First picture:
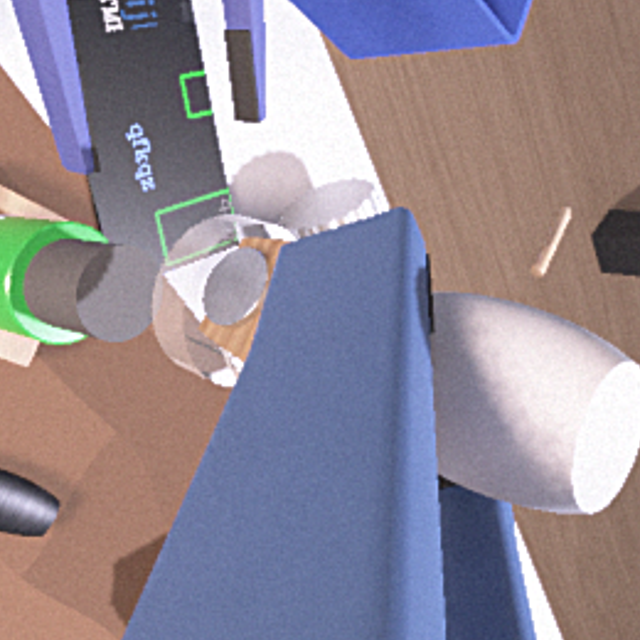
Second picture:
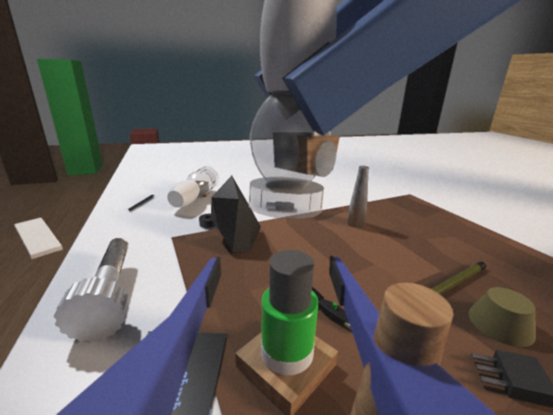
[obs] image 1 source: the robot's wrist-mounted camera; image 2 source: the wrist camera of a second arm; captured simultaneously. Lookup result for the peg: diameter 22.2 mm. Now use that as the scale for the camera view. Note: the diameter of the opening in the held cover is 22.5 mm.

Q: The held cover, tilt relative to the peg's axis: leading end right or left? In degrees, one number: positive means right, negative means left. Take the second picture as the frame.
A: -2
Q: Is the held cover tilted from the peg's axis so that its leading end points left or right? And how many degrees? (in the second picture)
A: 2° left
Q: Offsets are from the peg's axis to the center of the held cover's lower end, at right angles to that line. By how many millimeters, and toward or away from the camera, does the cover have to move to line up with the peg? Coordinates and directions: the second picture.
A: 2 mm away from the camera.
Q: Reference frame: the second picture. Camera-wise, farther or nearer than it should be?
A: Nearer
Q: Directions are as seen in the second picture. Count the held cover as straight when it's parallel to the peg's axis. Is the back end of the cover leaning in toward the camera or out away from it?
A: away
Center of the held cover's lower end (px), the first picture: [220, 293]
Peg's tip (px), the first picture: [121, 293]
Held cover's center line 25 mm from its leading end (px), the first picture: [303, 323]
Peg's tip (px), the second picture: [291, 261]
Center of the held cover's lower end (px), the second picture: [285, 207]
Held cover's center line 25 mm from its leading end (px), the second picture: [289, 151]
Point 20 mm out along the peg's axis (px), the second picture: [293, 226]
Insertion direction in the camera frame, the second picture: [-0.03, 0.91, 0.40]
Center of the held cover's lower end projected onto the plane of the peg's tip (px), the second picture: [282, 263]
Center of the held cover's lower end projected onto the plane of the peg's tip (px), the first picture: [136, 279]
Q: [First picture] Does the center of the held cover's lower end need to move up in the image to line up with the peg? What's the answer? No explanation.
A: No
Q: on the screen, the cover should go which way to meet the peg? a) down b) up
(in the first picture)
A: a
